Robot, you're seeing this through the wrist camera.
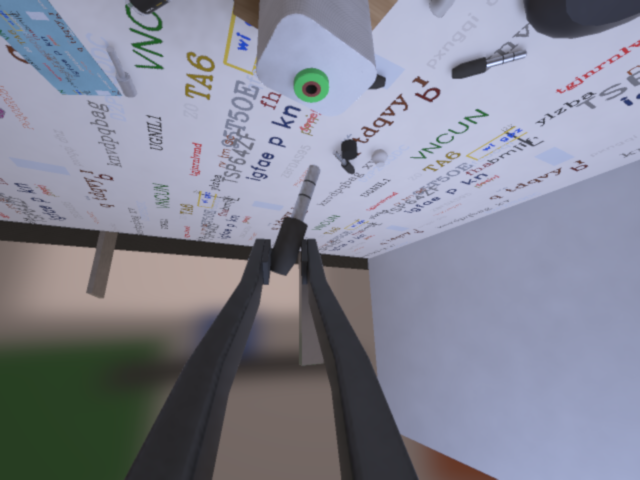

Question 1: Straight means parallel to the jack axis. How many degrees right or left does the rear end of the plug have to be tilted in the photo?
19° right.
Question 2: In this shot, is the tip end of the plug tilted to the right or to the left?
It's tilted to the right.
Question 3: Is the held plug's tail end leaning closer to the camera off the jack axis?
No
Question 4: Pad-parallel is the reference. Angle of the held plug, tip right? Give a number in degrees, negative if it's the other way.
+19
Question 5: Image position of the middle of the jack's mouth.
(311, 89)
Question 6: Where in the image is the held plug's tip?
(315, 167)
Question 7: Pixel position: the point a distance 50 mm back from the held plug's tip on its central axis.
(281, 262)
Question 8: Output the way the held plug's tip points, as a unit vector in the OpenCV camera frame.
[0.30, -0.93, 0.23]
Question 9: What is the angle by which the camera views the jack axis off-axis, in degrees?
43°
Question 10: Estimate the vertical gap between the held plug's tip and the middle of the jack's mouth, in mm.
50.0 mm
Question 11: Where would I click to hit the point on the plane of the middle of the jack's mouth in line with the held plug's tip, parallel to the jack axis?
(313, 87)
